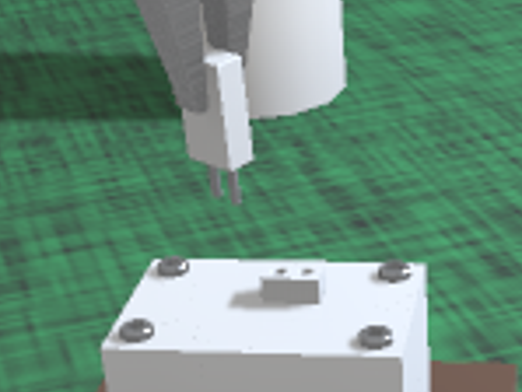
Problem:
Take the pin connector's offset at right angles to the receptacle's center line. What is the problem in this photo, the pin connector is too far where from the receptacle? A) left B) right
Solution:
A
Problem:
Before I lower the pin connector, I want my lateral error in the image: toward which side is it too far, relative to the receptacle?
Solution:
The left.
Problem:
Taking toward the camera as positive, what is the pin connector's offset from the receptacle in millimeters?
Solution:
-3.9 mm
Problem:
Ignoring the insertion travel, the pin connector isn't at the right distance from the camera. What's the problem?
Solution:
It's too far from the camera.
